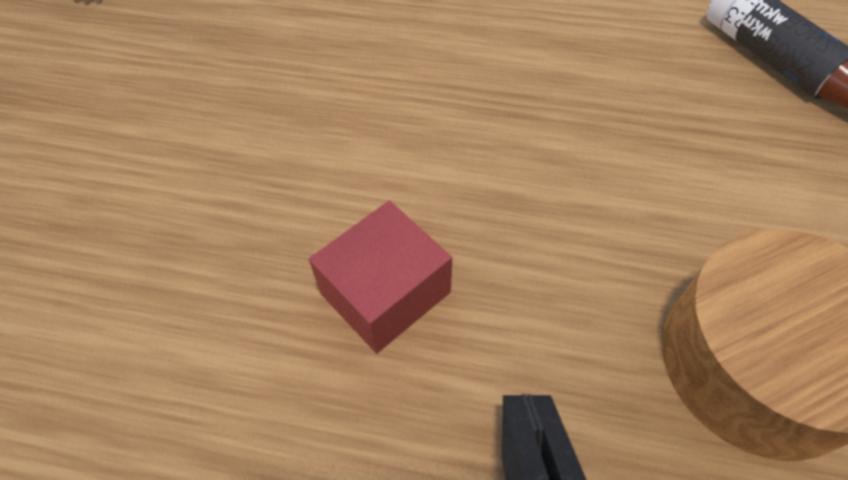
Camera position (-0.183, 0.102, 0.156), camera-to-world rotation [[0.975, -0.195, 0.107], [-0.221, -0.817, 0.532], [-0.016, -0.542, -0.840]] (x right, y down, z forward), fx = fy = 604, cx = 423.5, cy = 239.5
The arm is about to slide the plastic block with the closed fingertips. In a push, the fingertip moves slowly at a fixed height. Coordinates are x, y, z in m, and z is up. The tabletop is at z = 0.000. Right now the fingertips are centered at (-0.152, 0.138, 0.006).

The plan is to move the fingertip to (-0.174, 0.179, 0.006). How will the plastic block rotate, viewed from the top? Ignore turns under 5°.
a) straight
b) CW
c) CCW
a

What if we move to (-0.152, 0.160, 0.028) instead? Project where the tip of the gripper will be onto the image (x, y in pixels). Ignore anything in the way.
(508, 307)

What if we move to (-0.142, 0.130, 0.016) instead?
(582, 440)
